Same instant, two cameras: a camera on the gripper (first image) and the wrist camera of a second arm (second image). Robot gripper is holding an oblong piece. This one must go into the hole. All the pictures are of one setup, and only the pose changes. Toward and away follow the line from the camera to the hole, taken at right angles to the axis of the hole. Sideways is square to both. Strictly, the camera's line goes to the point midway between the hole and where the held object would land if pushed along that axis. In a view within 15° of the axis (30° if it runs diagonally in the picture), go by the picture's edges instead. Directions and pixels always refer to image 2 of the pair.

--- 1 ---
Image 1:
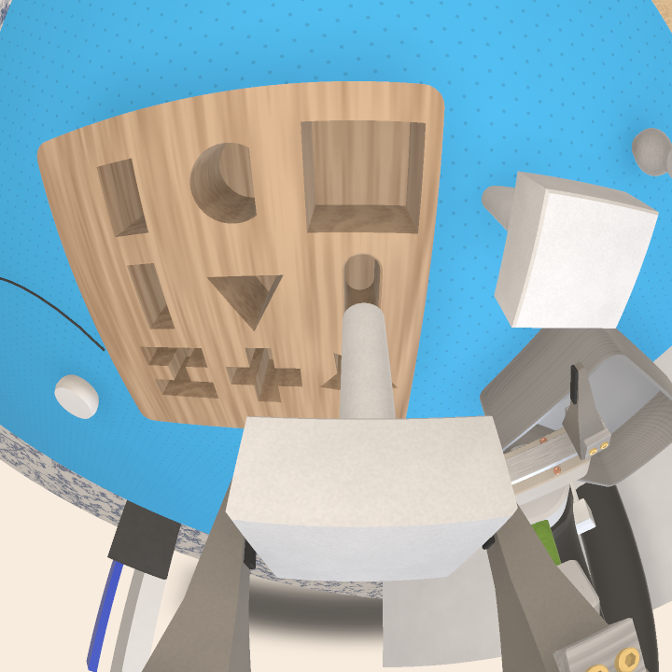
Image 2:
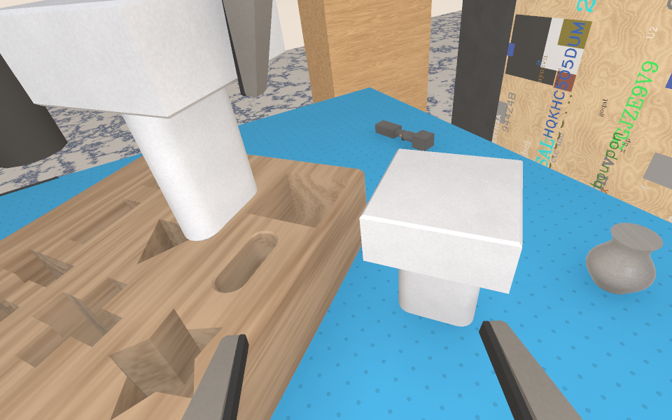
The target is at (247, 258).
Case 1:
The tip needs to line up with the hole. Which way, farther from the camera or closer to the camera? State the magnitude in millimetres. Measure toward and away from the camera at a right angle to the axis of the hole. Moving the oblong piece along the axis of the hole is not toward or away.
Farther, 1.3 mm
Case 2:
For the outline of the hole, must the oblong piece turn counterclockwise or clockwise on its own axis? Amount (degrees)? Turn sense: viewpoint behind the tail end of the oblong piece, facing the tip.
0°
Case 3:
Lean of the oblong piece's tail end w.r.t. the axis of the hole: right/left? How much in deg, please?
0°
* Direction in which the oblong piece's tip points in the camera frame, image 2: [0.11, 0.79, 0.61]

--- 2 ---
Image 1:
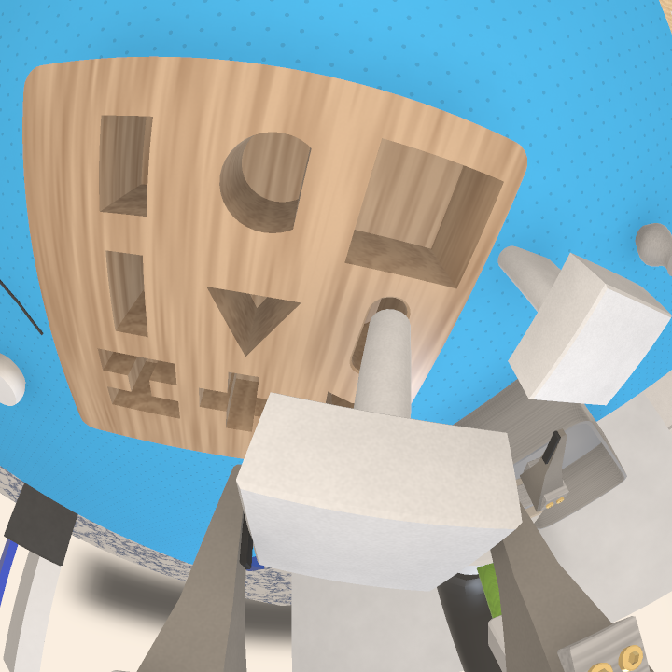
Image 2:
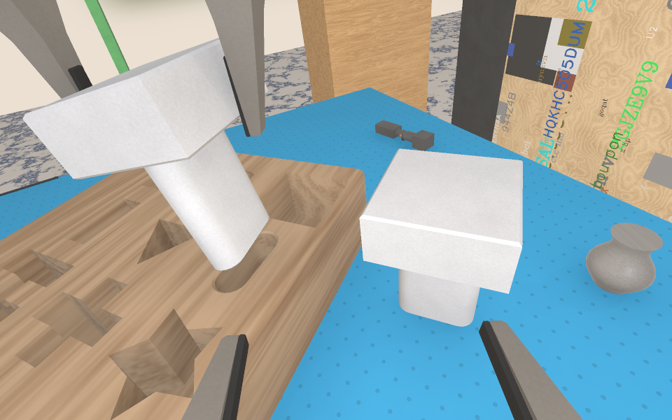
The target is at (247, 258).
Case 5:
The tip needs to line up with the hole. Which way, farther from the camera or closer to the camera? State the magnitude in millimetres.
Closer, 1.5 mm
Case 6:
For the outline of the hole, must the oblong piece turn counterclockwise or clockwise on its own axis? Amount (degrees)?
Clockwise, 8°
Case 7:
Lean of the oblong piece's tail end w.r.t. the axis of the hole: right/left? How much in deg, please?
Left, 9°
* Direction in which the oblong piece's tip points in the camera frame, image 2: [0.30, 0.80, 0.52]

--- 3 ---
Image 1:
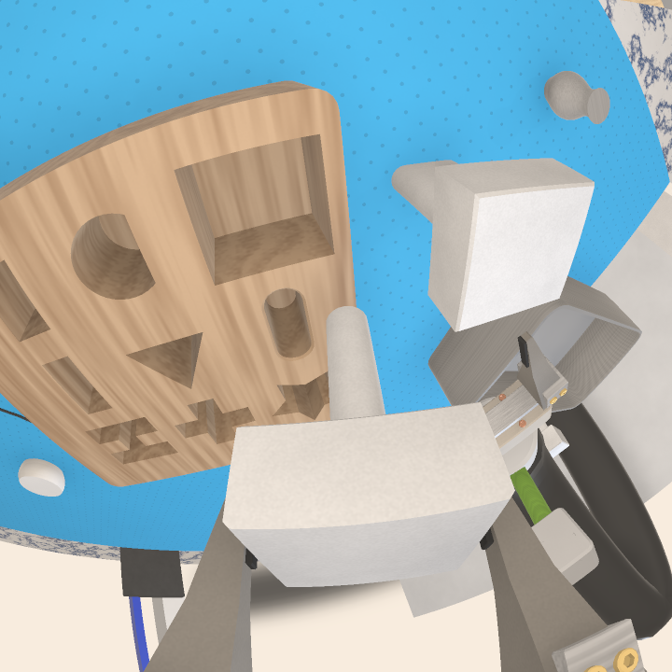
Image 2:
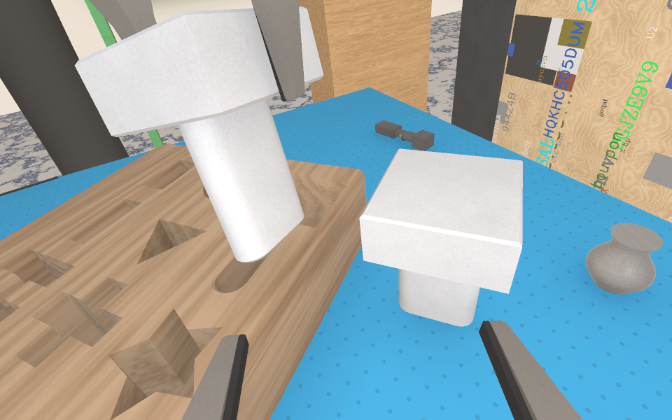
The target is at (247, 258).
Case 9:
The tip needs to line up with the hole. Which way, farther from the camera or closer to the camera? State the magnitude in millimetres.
Farther, 13.6 mm
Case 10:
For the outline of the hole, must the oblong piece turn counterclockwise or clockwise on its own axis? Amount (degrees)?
Counterclockwise, 2°
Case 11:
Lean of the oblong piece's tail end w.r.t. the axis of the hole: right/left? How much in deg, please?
Left, 3°
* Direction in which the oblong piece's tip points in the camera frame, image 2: [0.24, 0.89, 0.39]

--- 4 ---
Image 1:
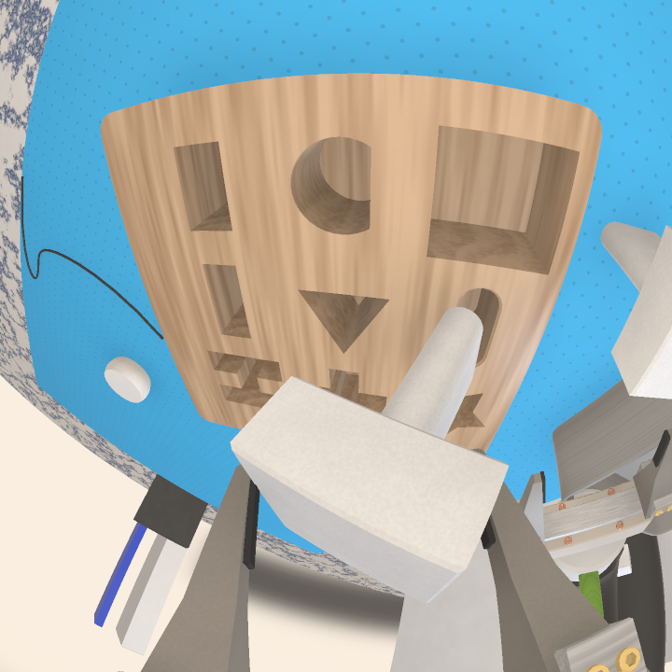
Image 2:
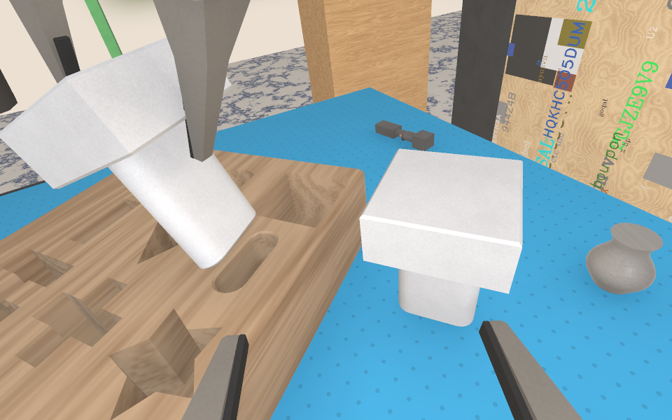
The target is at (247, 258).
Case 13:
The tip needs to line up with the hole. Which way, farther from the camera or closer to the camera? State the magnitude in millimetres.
Closer, 4.7 mm
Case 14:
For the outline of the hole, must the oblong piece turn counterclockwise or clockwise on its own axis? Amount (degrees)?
Clockwise, 4°
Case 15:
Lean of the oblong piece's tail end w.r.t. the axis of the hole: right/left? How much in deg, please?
Left, 15°
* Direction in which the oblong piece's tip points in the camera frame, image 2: [0.44, 0.77, 0.46]

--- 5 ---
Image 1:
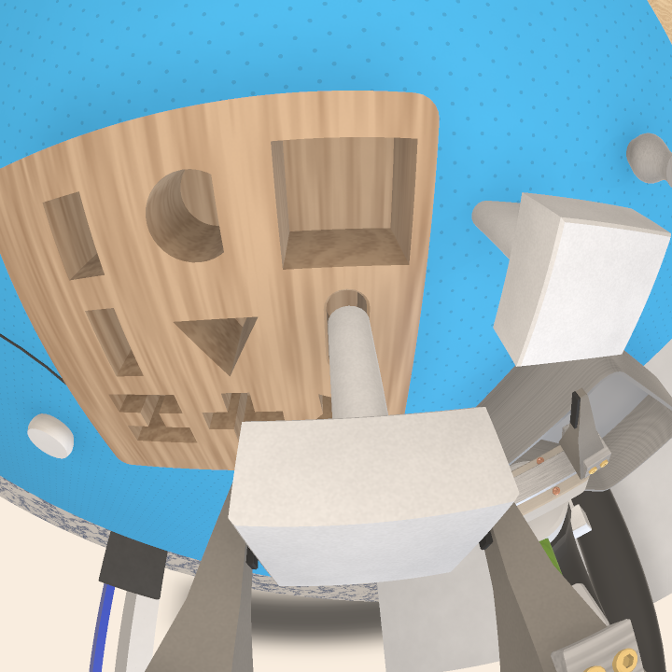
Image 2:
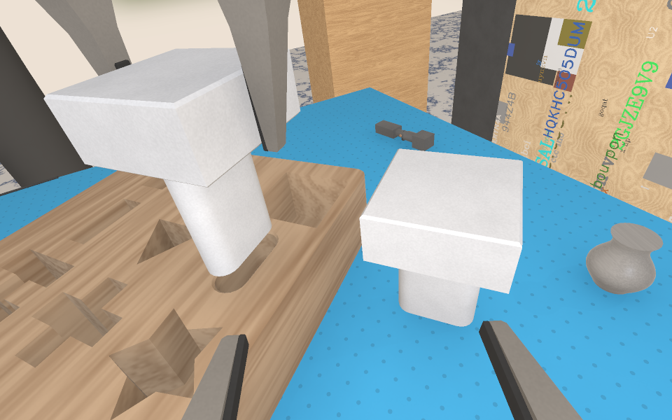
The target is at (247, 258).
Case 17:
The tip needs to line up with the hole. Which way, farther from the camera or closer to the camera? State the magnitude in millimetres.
0.0 mm
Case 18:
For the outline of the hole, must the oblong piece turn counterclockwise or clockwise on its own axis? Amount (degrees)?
0°
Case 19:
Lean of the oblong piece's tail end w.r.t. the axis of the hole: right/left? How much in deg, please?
0°
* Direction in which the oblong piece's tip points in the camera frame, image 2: [0.11, 0.80, 0.59]

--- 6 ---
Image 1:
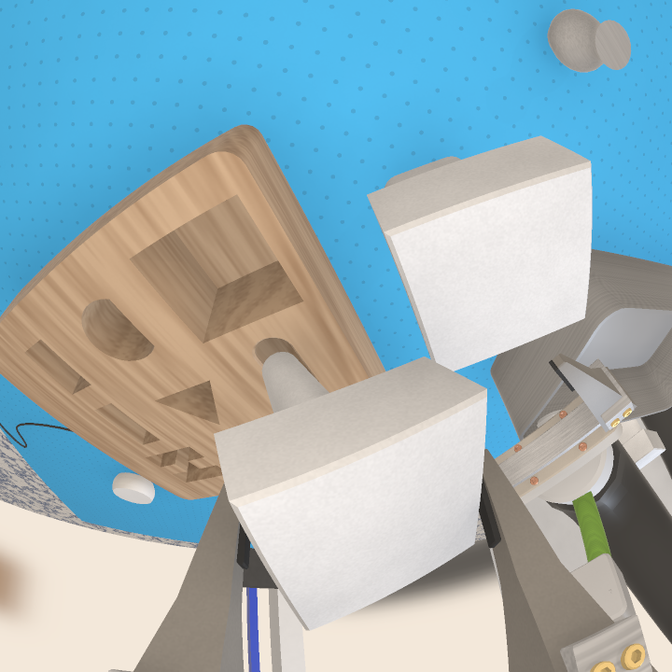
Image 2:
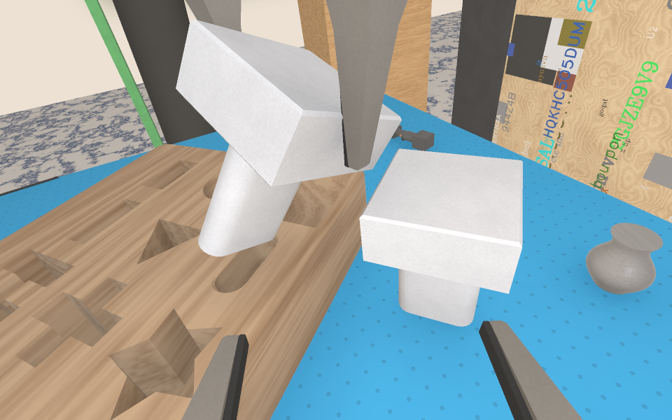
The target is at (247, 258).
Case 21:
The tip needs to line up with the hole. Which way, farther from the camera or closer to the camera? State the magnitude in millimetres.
Closer, 0.1 mm
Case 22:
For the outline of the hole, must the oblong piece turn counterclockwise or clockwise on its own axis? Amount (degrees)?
Counterclockwise, 19°
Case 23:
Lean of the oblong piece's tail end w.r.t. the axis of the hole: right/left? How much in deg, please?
Right, 30°
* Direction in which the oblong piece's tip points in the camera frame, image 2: [-0.43, 0.75, 0.49]
